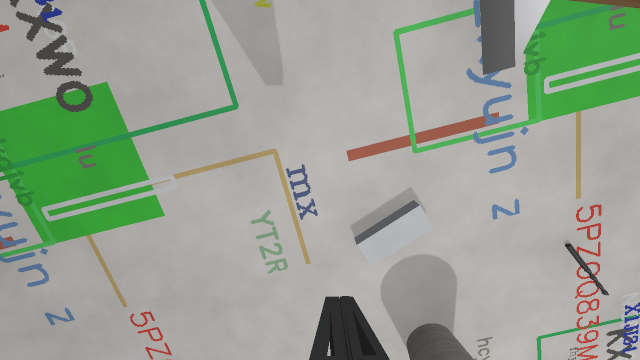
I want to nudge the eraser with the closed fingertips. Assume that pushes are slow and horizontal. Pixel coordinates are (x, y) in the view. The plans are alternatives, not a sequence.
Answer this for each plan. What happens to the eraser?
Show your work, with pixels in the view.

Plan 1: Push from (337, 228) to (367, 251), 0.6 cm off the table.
Center of mass: (392, 233)
Looking along the push, its line passes 2.5 cm right of the center of mass.
Pushing on the right turns it counterclockwise.
Answer: It slides, and turns counterclockwise by about 25° (seen from above).

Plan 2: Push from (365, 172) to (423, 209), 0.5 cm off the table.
Center of mass: (392, 233)
Looking along the push, its line passes 2.9 cm left of the center of mass.
Pushing on the left turns it clockwise.
Answer: It slides, and turns clockwise by about 25° (seen from above).

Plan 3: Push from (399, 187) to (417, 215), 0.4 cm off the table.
Center of mass: (392, 233)
Looking along the push, its line passes 2.4 cm left of the center of mass.
Pushing on the left turns it clockwise.
Answer: It slides, and turns clockwise by about 30° (seen from above).

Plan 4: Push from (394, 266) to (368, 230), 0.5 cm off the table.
Center of mass: (392, 233)
Looking along the push, its line passes 1.5 cm left of the center of mass.
Pushing on the left turns it clockwise.
Answer: It slides, and turns clockwise by about 50° (seen from above).

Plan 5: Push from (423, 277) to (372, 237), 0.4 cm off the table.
Center of mass: (392, 233)
Looking along the push, its line passes 1.4 cm left of the center of mass.
Pushing on the left turns it clockwise.
Answer: It slides, and turns clockwise by about 40° (seen from above).
